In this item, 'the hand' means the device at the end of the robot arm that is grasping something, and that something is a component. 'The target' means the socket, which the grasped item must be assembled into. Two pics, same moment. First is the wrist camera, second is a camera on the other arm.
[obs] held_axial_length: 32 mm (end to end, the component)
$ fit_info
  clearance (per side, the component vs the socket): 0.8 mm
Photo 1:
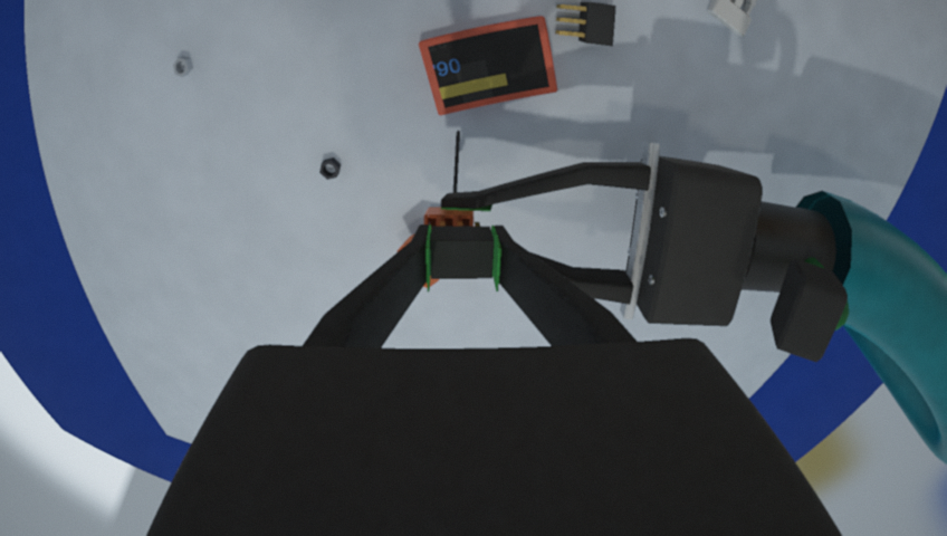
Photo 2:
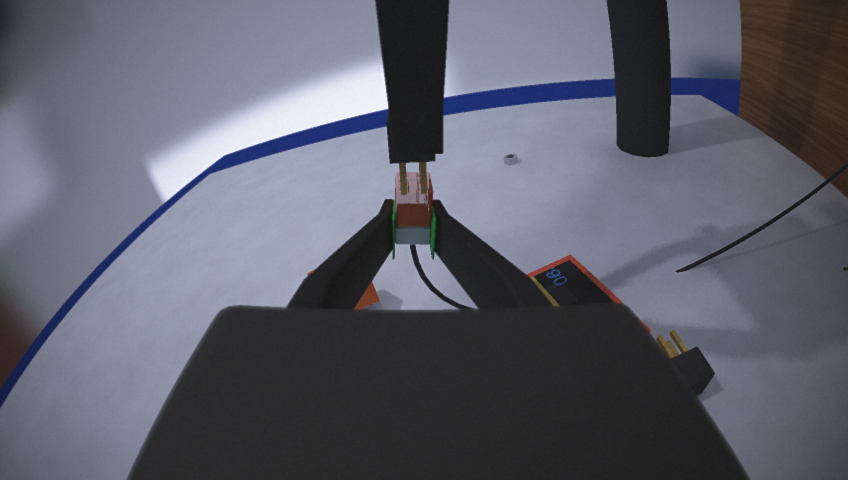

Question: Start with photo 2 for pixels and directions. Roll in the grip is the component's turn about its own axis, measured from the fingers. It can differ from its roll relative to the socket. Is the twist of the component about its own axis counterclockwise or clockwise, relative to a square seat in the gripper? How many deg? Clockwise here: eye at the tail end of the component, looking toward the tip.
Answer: 0°
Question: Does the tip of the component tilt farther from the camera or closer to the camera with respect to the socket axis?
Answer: farther
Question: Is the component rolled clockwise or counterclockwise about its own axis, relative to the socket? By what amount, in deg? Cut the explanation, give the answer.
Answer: 0°
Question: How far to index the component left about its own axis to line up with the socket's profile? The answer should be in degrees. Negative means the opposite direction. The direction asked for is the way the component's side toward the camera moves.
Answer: 0
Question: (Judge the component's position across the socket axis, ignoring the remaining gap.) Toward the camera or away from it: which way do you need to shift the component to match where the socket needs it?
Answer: Away
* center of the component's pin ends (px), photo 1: (459, 232)
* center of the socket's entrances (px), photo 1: (448, 230)
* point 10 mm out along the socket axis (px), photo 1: (446, 236)
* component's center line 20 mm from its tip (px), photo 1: (461, 248)
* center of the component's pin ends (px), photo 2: (413, 183)
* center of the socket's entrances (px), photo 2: (413, 181)
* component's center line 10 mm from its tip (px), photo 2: (412, 162)
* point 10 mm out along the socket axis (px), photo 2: (414, 159)
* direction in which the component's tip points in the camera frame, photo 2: [0.04, 0.80, 0.60]
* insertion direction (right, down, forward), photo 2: [-0.04, 0.84, 0.54]
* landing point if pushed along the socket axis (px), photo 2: (413, 186)
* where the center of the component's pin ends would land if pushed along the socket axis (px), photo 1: (459, 231)
